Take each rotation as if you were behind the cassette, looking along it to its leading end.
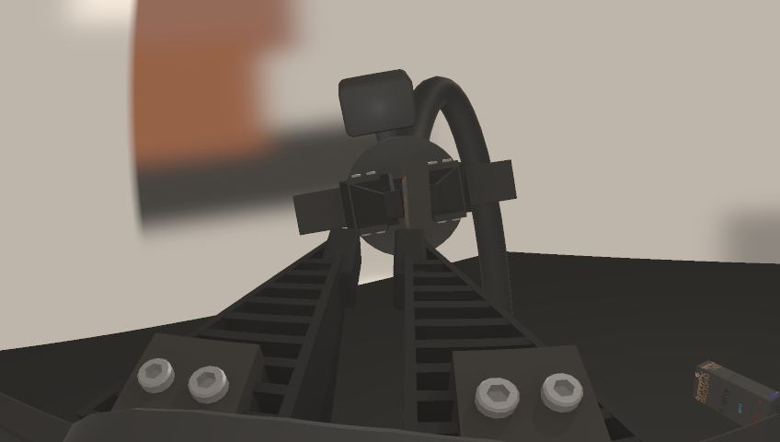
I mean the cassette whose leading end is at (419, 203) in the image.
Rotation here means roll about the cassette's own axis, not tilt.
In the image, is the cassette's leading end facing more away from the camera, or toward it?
Toward

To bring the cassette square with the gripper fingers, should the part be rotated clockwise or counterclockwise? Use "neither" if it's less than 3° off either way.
Clockwise
